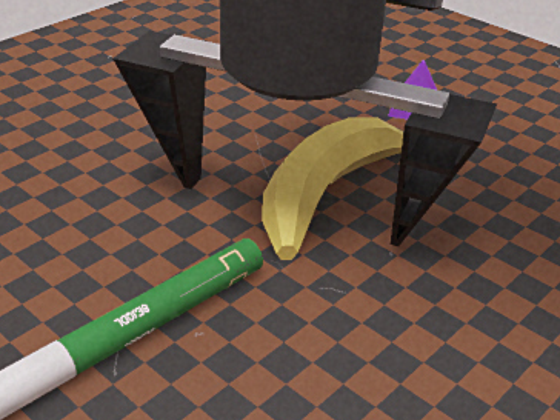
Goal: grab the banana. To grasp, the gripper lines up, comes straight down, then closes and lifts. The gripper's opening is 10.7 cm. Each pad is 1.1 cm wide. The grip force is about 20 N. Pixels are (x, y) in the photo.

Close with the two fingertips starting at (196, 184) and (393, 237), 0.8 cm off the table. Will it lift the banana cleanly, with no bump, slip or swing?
Yes
